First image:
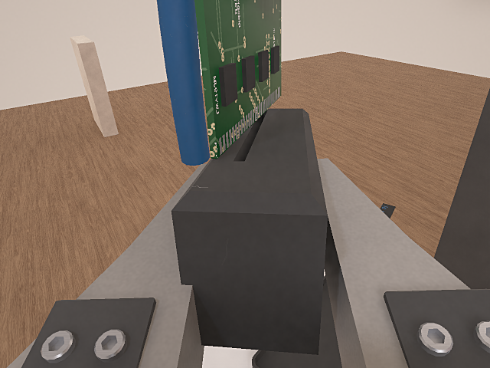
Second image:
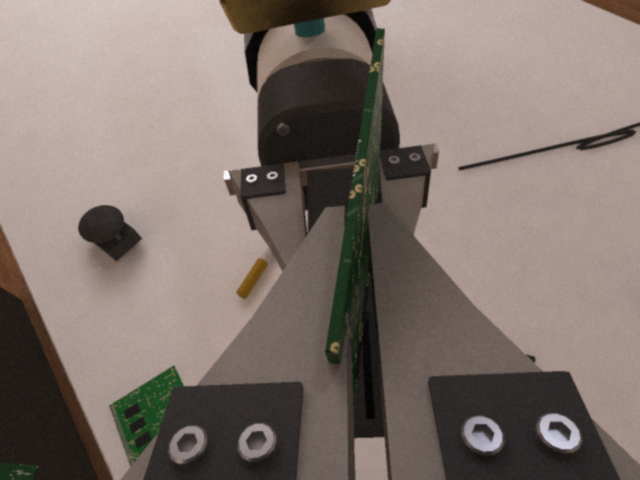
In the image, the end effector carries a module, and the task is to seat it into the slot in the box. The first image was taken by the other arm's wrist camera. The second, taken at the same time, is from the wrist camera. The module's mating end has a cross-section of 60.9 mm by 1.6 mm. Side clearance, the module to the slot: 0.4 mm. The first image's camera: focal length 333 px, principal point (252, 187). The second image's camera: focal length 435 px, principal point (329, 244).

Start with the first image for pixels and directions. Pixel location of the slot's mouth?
(255, 127)

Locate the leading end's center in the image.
(255, 119)

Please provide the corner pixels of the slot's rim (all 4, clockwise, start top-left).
(261, 109), (267, 109), (244, 161), (233, 160)

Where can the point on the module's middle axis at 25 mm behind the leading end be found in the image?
(252, 21)

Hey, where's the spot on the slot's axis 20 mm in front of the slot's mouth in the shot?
(253, 53)

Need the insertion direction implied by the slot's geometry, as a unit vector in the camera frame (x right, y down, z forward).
[0.03, 0.92, 0.39]

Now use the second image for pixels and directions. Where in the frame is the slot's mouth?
(363, 304)

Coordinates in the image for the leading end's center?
(363, 302)

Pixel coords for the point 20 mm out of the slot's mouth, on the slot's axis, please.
(363, 283)

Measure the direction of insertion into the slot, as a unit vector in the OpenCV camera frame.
[0.08, 0.40, 0.92]

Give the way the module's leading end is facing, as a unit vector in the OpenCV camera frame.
[0.08, 0.47, 0.88]

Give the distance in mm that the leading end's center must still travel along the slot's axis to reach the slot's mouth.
2.4 mm

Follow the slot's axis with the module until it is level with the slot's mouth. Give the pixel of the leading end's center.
(363, 304)

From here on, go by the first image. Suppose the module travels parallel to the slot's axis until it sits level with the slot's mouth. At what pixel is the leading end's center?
(255, 127)

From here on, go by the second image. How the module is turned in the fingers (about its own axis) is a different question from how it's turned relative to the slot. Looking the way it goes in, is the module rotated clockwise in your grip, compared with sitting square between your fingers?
Yes

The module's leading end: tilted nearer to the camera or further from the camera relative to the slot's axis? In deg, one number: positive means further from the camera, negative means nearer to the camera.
-4

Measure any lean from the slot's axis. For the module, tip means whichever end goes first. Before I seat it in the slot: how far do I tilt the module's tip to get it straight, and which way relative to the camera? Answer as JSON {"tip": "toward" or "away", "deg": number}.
{"tip": "away", "deg": 4}

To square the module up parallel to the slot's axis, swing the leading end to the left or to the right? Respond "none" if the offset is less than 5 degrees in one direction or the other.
none

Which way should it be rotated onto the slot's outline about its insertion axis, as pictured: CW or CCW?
CCW

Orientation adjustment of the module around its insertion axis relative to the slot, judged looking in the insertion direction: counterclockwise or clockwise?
counterclockwise

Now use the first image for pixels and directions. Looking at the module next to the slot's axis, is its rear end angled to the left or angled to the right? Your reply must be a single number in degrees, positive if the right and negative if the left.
-1
